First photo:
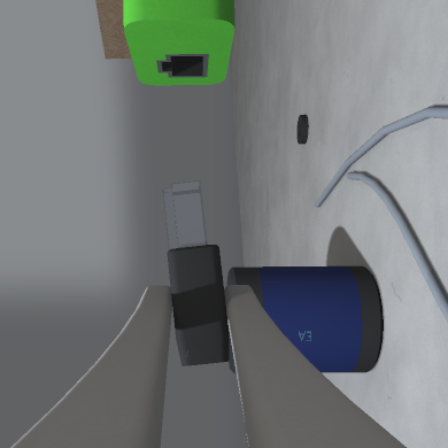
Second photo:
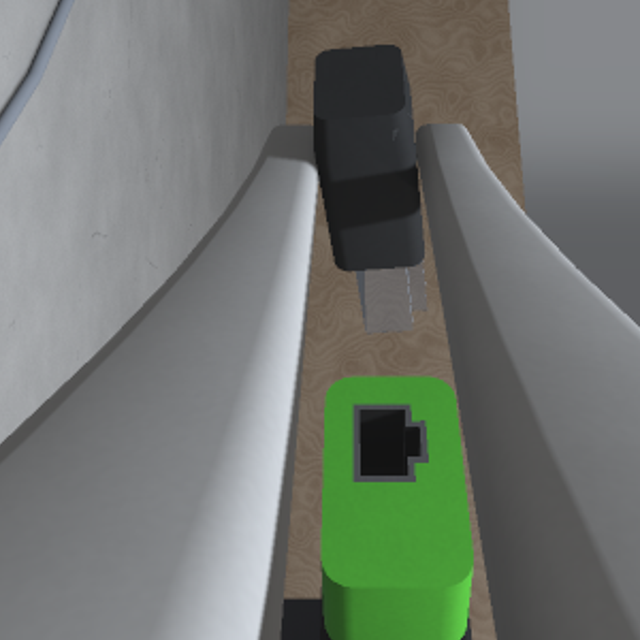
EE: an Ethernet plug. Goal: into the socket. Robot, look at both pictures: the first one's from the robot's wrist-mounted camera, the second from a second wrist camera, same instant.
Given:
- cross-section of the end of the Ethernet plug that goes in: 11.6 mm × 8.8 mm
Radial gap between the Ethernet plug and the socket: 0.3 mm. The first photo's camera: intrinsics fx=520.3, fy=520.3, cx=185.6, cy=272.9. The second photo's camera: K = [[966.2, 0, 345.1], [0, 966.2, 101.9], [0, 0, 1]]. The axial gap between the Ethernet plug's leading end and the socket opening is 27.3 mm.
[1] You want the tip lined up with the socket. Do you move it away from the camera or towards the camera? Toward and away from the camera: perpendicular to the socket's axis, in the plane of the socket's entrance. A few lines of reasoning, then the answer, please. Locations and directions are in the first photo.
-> The first photo: tip at [186, 188], socket at [187, 66]
The second photo: tip at [388, 299], socket at [383, 441]
Let g be the gap along the axis, d the offset away from the first photo's camera, and s the offset to the right in the first photo
s ≈ -0.5 mm
In the first photo it looks 26.9 mm out along the axis: 0.94 g + 0.34 d = 26.9
In the second photo it looks 19.3 mm out along the axis: 0.6 g + 0.8 d - 0.03 s = 19.3
Solving: g = 27.3 mm, d = 3.6 mm
Final answer: Towards

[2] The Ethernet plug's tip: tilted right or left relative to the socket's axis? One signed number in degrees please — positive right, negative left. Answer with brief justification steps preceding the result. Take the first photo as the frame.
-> Tip at [186, 188]
30 mm back along its center line: [199, 314]
If it were straight, that would be at [187, 314]
The difference has a component of 12.4 px right
At about 4.25 px/mm, that's 12.4 / 4.25 = 2.9 mm
Its back end leans asin(2.9 / 30) = 6° that way, so its tip points left
Final answer: -6

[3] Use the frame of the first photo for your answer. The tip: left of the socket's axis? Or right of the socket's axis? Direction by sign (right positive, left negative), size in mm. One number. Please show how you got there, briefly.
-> Tip at [186, 188], socket at [187, 66]
Gap along the axis ≈ 27.3 mm
Pushed straight in, it lands at [185, 71]
Its miss has a component of 2.3 px left
Scale that way ≈ 4.31 px/mm
Offset = 2.3 / 4.31 = 0.5 mm
Final answer: -0.5

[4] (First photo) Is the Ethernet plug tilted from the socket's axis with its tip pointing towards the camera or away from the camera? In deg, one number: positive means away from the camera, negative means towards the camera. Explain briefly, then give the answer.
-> If it were straight, the Ethernet plug would be seen about 82° from end-on
It's seen about 75° from end-on
Its back end leans 82 - 75 = 7° towards the camera, so its tip points away from the camera
Final answer: 7
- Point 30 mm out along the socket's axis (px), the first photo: [188, 197]
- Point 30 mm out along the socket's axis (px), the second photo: [385, 303]
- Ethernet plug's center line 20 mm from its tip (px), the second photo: [375, 204]
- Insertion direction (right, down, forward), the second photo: [0.01, 0.83, 0.55]
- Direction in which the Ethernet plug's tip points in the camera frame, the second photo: [0.11, 0.75, 0.65]
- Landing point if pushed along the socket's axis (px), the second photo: [386, 423]

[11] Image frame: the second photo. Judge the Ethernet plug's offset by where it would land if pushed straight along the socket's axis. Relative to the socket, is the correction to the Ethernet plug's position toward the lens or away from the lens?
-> Toward the lens

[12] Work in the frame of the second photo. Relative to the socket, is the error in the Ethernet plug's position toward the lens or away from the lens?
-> Away from the lens
